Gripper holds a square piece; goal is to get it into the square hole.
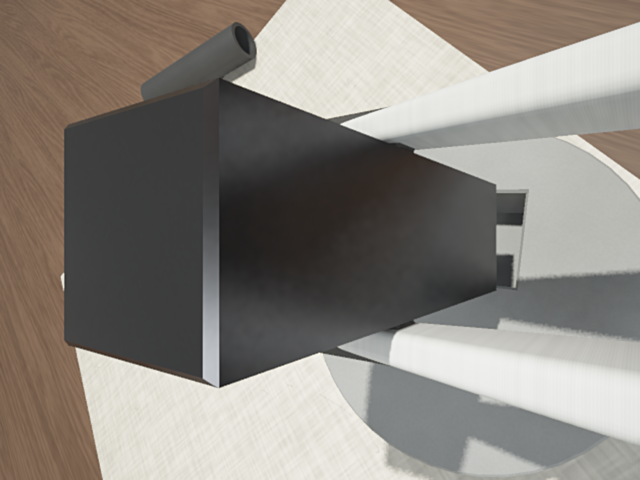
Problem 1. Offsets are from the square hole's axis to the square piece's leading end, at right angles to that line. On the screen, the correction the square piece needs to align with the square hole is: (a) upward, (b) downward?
(a) upward
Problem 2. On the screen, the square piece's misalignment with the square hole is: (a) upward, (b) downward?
(b) downward
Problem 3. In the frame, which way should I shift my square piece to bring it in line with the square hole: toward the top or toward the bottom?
top
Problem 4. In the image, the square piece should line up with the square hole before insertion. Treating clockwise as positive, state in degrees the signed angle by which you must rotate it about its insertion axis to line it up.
+3°
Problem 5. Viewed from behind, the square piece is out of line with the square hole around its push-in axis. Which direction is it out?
Counterclockwise
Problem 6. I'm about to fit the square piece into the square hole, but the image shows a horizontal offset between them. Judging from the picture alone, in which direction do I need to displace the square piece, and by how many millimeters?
Right, 4 mm.
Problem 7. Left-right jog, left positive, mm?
-4 mm
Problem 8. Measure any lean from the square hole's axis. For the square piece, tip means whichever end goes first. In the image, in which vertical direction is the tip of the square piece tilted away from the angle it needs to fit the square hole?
Up
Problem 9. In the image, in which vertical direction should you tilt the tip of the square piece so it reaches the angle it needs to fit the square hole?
Down
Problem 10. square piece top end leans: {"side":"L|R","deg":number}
{"side":"L","deg":3}
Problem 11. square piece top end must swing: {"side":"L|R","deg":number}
{"side":"R","deg":3}
